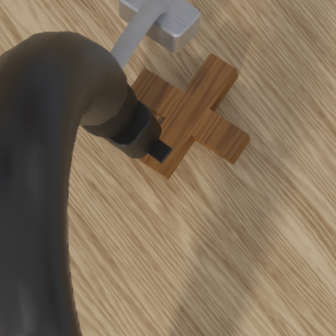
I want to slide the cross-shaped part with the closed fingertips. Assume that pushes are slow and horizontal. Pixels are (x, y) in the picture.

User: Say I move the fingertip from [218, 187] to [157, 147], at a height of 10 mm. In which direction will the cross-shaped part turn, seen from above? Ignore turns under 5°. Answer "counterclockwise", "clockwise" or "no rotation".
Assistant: clockwise
